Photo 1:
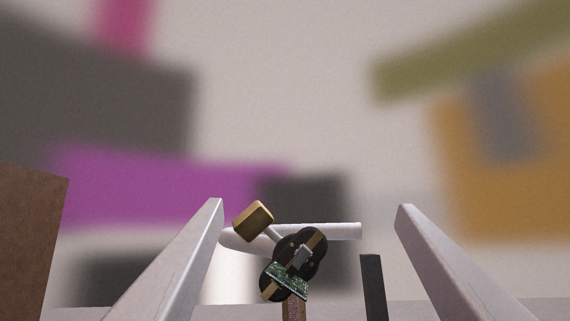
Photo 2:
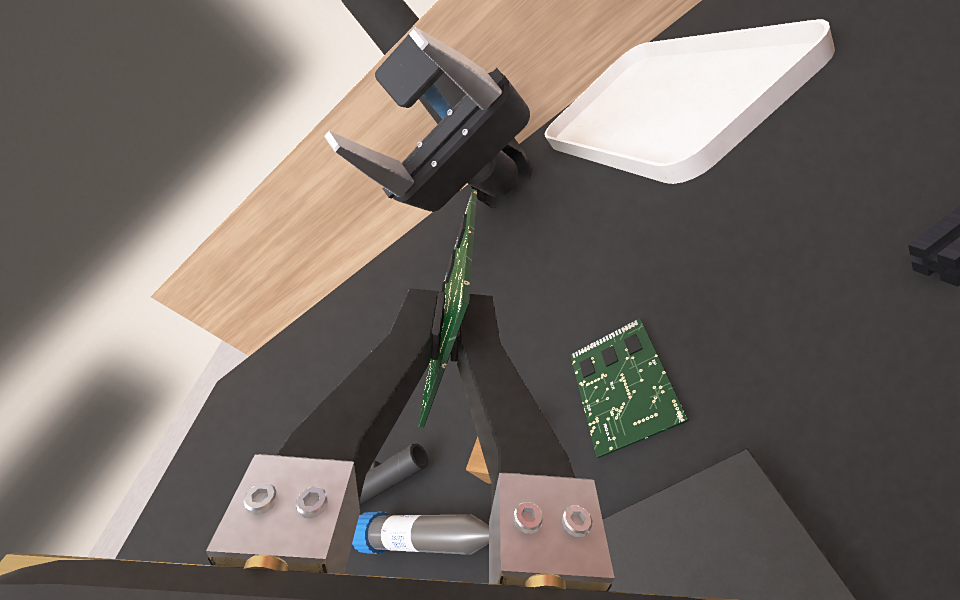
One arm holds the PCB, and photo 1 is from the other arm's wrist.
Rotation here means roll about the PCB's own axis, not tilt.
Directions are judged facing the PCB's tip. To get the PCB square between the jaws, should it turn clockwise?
yes

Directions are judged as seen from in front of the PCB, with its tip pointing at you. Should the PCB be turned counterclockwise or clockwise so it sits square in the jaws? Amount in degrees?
11.7° clockwise

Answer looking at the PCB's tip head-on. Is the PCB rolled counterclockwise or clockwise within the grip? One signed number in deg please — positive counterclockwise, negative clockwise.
11.7

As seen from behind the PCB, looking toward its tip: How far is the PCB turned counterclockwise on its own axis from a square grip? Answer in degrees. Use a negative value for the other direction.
-11.7

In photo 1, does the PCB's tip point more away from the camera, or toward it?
toward
